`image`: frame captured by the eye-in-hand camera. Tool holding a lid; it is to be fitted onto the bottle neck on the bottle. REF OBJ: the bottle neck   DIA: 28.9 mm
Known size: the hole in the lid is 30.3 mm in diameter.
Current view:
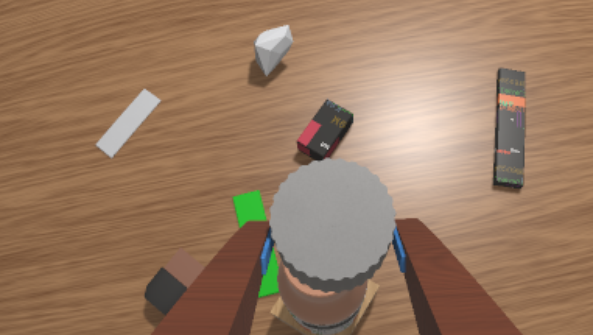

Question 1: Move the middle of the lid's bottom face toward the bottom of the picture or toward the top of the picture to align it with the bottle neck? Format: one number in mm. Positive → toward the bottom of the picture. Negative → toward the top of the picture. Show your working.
Leading end at (332, 237), bottle neck at (320, 259)
Gap along the axis ≈ 44.4 mm
Pushed straight on, it lands at (333, 265)
Its miss has a component of 5.7 px toward the bottom of the picture
Scale that way ≈ 2.59 px/mm
Offset = 5.7 / 2.59 = 2.2 mm
Final answer: -2.2
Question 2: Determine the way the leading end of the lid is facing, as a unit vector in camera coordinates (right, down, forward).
[0.00, 0.28, 0.96]
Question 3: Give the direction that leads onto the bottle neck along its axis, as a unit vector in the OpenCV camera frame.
[0.00, 0.28, 0.96]
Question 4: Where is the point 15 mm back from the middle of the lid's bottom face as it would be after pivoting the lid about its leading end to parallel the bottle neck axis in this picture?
(332, 224)
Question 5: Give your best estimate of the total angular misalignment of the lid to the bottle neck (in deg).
0
